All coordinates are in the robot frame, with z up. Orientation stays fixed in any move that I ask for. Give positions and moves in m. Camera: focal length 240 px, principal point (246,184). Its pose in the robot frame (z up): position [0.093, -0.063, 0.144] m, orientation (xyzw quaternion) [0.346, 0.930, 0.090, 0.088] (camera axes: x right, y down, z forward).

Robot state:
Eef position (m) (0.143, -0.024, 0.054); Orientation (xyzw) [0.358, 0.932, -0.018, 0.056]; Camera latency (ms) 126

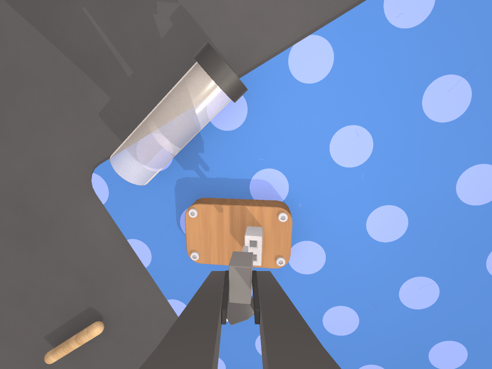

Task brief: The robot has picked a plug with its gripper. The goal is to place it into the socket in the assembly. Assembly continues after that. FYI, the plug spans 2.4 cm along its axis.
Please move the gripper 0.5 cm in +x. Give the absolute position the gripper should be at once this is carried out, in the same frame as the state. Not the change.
(0.148, -0.024, 0.054)
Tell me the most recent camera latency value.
126 ms
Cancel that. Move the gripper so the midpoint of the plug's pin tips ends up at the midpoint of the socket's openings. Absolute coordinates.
(0.142, -0.021, 0.047)
